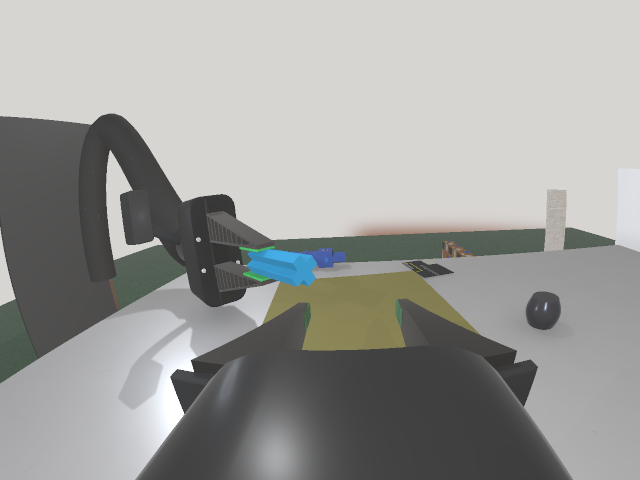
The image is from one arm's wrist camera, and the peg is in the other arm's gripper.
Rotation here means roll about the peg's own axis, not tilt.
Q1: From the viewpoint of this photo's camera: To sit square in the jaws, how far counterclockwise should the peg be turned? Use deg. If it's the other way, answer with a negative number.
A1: -30
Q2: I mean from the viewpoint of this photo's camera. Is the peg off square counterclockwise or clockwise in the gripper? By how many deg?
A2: counterclockwise, 30°
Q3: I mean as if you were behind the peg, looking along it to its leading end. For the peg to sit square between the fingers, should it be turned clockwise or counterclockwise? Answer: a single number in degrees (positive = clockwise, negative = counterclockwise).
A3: -30
